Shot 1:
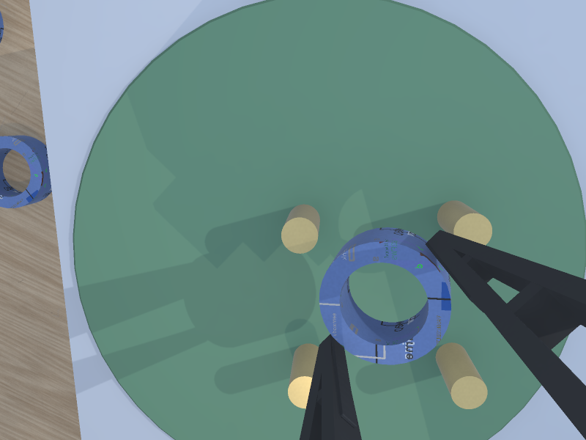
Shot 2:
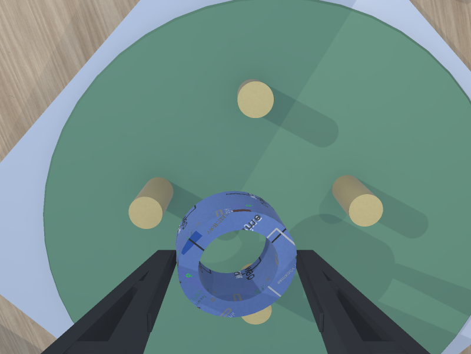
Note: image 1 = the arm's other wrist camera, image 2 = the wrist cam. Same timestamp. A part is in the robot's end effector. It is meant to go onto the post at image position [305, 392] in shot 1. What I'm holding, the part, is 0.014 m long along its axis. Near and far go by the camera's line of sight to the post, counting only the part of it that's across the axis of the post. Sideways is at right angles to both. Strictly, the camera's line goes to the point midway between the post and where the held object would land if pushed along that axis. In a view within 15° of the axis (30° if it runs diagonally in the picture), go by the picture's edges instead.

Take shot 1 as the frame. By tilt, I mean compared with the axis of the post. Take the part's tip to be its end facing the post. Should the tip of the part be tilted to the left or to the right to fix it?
The tip should be tilted to the left.
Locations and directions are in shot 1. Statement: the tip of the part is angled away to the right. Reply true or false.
true
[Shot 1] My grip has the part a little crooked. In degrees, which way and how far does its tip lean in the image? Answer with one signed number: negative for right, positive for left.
-11°
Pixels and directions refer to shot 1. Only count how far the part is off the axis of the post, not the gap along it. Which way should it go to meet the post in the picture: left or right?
Left
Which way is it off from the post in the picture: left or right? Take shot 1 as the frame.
Right
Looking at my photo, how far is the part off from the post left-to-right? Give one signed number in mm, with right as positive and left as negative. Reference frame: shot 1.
+25.7 mm
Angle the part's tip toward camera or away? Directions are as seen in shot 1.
away
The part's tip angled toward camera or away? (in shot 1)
toward
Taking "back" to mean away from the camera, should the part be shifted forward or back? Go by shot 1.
back
